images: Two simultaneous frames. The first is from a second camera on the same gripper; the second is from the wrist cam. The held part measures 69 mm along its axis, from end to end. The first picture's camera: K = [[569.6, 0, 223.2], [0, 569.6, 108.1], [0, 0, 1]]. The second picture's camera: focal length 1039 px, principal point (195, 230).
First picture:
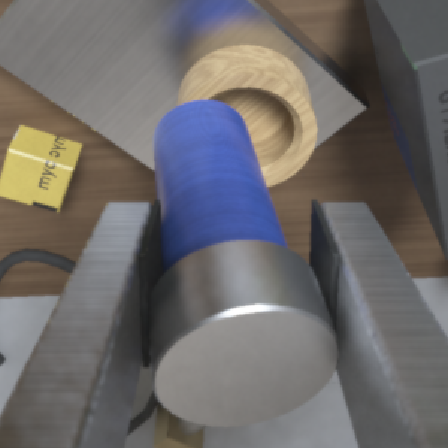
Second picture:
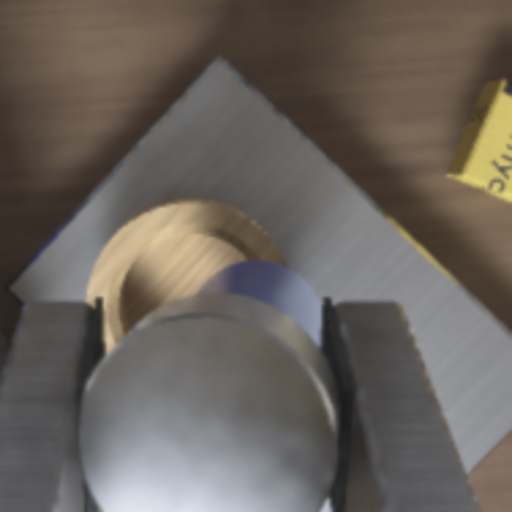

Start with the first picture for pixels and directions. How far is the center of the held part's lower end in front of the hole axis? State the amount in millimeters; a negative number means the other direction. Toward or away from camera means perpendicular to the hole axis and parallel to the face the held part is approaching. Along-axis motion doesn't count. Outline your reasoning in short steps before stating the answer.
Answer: Tip at (200, 136), hole at (245, 136)
Gap along the axis ≈ 4.1 mm
Pushed straight in, it lands at (200, 127)
Its miss has a component of 8.4 px toward the viewer
Scale that way ≈ 2.98 px/mm
Offset = 8.4 / 2.98 = 2.8 mm
=> +2.8
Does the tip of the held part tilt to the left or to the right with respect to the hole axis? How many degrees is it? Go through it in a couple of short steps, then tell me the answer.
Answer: Tip at (200, 136)
50 mm back along its center line: (230, 283)
If it were straight, that would be at (191, 290)
The difference has a component of 38.8 px to the right
At about 5.23 px/mm, that's 38.8 / 5.23 = 7.4 mm
Its back end leans asin(7.4 / 50) = 9° that way, so its tip points to the left
=> 9 degrees left
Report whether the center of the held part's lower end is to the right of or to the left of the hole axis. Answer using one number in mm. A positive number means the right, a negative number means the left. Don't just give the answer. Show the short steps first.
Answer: Tip at (200, 136), hole at (245, 136)
Gap along the axis ≈ 4.1 mm
Pushed straight in, it lands at (200, 127)
Its miss has a component of 44.3 px to the left
Scale that way ≈ 3.67 px/mm
Offset = 44.3 / 3.67 = 12.1 mm
=> -12.1
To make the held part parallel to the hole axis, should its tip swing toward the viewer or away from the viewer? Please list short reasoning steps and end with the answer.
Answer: If it were straight, the held part would be seen about 36° from end-on
It's seen about 35° from end-on
Its back end leans 36 - 35 = 1° toward the viewer, so its tip points away from the viewer
=> Toward
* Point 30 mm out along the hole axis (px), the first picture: (249, 213)
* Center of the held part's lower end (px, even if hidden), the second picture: (257, 326)
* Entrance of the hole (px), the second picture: (191, 308)
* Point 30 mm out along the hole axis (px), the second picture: (190, 337)
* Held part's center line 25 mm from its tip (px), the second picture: (242, 358)
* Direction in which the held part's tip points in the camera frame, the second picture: [0.15, -0.11, 0.98]
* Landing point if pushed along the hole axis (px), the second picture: (255, 323)
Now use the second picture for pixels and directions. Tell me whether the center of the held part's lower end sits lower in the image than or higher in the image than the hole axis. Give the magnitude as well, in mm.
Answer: 2.8 mm lower
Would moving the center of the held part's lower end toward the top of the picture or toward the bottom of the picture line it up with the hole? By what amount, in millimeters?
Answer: 2.8 mm up
